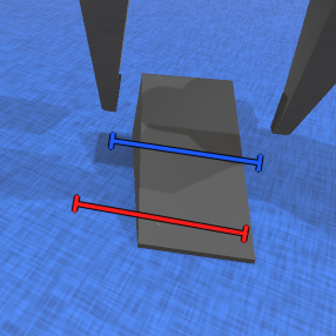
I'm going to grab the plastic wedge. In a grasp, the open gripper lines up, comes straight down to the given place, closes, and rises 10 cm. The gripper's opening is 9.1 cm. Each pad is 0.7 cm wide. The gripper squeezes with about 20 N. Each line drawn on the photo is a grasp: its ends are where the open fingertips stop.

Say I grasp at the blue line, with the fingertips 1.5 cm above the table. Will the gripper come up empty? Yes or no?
No
